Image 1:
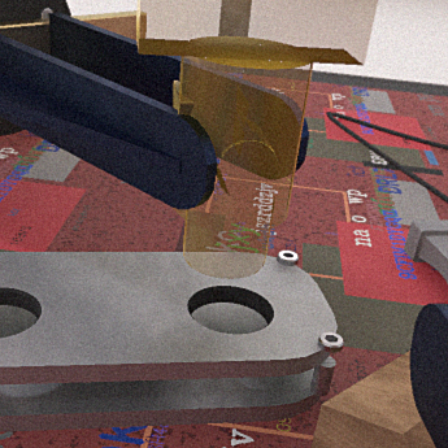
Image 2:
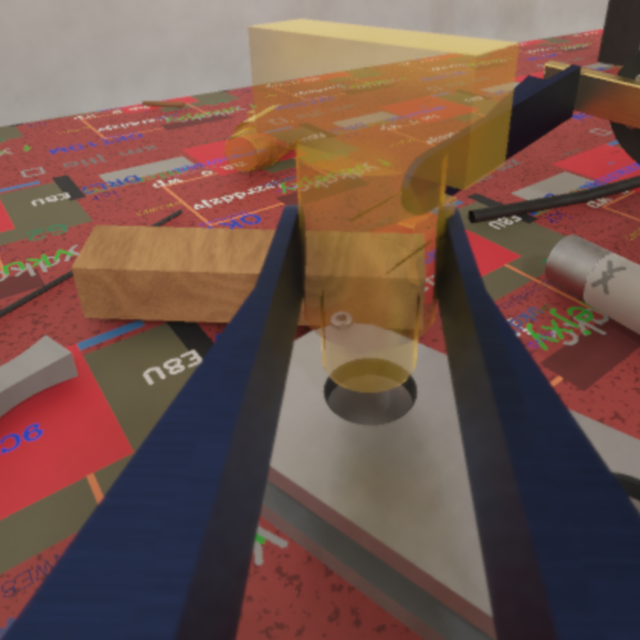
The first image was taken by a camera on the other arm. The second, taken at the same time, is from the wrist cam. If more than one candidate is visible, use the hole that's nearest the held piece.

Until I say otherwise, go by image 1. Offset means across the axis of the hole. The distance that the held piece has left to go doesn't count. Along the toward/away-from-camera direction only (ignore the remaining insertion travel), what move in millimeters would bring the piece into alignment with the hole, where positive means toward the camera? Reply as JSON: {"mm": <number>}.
{"mm": 3.4}
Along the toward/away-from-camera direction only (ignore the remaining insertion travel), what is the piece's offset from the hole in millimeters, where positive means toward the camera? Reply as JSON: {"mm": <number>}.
{"mm": -3.4}
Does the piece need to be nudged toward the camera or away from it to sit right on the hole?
Toward it
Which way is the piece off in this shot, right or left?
It's off to the left.
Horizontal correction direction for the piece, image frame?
right
